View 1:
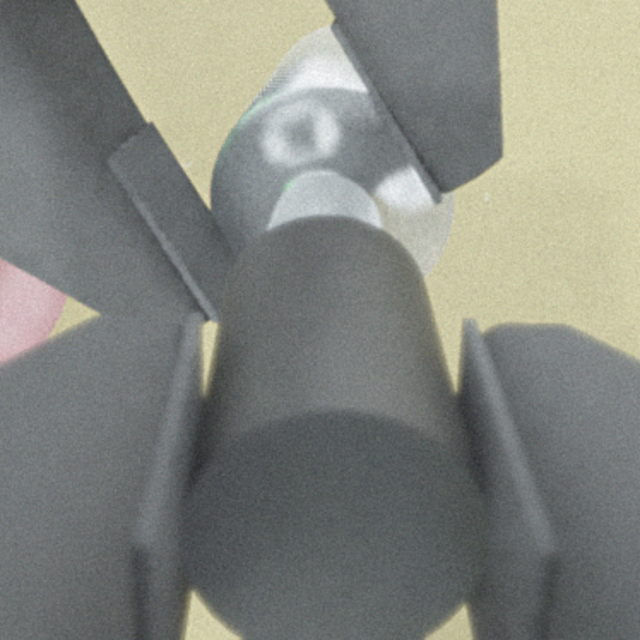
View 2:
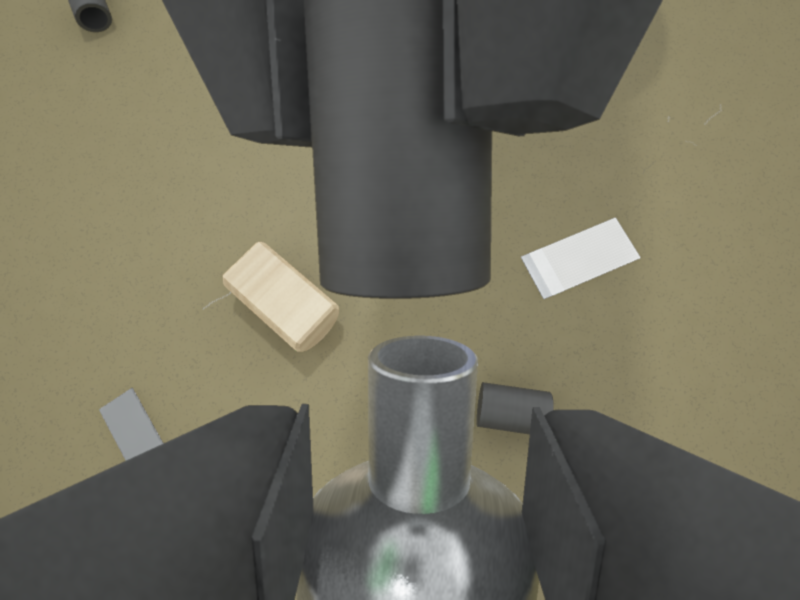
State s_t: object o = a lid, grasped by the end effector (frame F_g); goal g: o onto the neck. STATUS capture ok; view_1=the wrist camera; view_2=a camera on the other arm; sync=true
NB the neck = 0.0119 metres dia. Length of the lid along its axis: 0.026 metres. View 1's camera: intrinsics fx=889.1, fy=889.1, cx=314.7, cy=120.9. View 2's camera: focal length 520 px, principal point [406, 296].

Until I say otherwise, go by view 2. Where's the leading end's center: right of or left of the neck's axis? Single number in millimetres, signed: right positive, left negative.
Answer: -2

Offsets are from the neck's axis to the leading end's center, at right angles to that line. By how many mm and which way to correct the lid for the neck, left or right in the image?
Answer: 2 mm right

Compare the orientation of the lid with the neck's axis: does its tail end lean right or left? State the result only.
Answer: Left

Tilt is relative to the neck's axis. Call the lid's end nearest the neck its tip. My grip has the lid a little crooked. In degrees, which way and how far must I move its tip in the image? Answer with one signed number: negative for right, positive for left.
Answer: 2°

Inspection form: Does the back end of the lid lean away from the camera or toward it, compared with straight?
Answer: The back end leans 6° away from the camera.

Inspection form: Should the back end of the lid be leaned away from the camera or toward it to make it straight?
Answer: The back end should be leaned 6° toward the camera.

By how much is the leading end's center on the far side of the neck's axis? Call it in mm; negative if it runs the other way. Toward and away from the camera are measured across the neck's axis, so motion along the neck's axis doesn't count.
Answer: 0
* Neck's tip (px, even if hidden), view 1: [314, 282]
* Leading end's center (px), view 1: [325, 307]
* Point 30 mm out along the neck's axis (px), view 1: [275, 481]
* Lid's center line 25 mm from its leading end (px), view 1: [334, 523]
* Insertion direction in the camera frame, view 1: [0.08, -0.23, 0.97]
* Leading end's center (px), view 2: [405, 282]
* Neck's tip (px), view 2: [422, 355]
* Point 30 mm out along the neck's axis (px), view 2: [432, 50]
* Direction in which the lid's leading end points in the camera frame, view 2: [0.02, 0.98, 0.20]
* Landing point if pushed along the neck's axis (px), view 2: [403, 356]
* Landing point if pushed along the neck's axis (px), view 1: [331, 269]

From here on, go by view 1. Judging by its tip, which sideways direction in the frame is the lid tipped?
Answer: Left

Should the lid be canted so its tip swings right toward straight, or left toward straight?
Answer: Right

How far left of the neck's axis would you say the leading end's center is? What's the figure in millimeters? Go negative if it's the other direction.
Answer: -1

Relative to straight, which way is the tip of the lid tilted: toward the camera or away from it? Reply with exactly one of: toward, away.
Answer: toward

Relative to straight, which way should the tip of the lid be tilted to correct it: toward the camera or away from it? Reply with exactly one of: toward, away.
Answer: away
